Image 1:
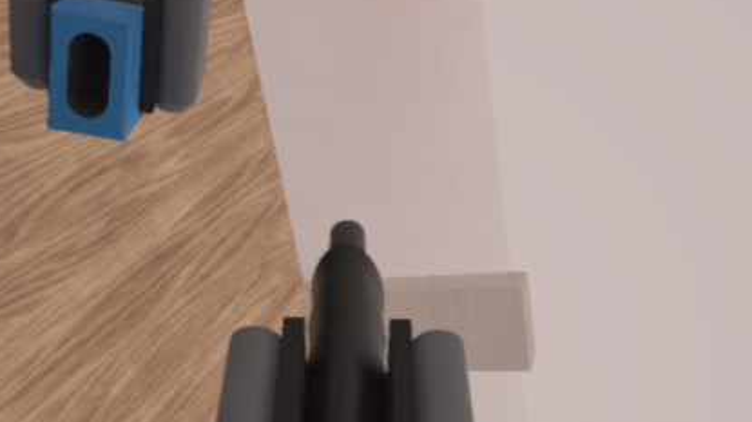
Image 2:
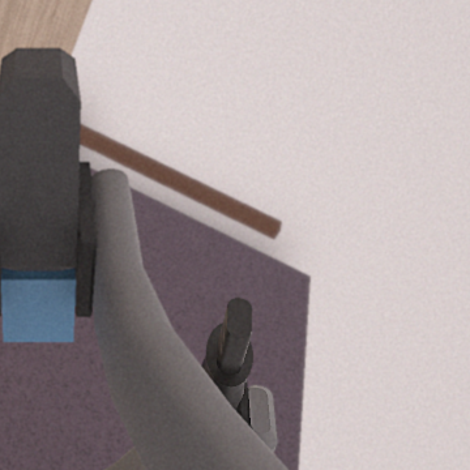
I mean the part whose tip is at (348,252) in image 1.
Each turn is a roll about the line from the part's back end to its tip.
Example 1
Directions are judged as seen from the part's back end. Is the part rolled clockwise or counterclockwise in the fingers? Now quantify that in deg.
Counterclockwise, 4°
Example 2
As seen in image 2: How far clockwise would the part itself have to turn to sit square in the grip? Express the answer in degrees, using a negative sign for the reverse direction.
-4
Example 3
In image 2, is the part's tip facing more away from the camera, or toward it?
Toward
